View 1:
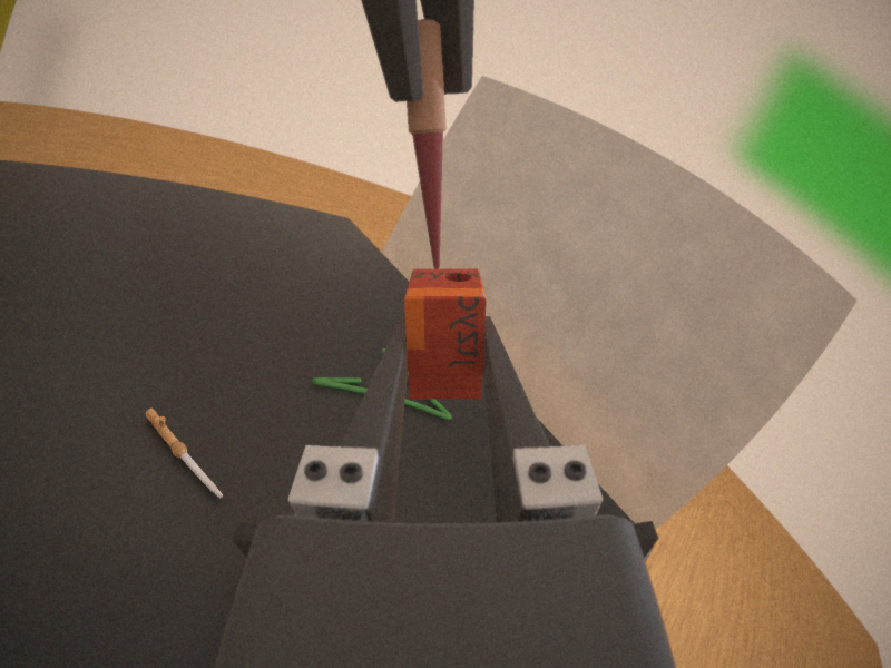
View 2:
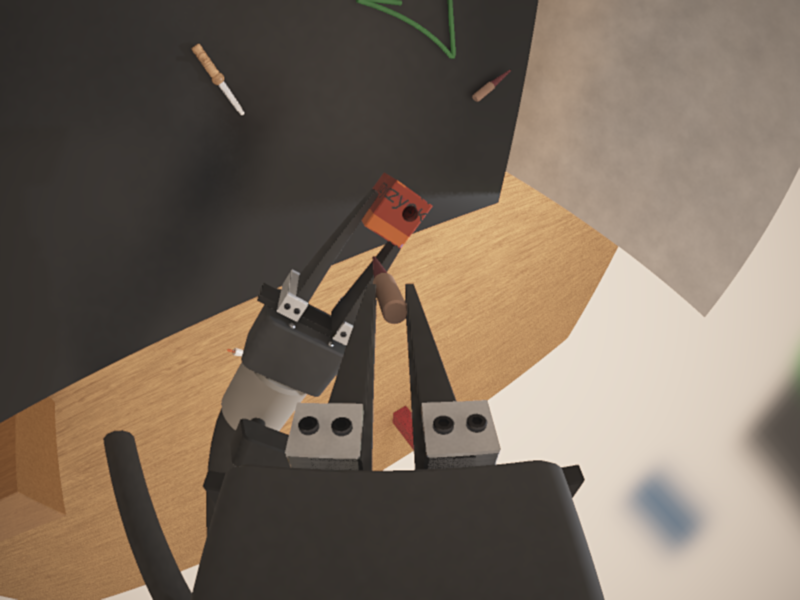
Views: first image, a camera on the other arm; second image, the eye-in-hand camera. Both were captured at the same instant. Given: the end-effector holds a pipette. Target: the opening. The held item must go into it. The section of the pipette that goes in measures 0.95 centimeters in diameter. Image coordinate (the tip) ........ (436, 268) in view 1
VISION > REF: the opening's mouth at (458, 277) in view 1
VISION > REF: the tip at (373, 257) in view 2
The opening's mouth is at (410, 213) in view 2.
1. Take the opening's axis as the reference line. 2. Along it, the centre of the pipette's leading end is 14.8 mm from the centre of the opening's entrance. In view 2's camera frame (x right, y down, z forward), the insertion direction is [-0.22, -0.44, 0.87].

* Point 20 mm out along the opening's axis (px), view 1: (458, 230)
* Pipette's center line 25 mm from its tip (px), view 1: (431, 192)
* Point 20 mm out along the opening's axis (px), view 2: (418, 221)
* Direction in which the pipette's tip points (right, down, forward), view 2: [-0.18, -0.40, 0.90]
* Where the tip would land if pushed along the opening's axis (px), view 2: (370, 250)
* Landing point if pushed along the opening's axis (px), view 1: (437, 309)

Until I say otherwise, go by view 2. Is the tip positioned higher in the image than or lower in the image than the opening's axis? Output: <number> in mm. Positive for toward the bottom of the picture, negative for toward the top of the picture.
23.1

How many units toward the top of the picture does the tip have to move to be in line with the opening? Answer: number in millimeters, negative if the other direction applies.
23.1

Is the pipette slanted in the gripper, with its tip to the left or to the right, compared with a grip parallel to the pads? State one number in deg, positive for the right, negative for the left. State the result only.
-9

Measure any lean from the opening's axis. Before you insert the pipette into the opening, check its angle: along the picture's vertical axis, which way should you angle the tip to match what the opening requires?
Up

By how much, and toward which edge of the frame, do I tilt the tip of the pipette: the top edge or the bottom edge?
3° toward the top edge

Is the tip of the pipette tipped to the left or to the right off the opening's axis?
Right

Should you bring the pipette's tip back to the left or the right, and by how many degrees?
The left, 2°
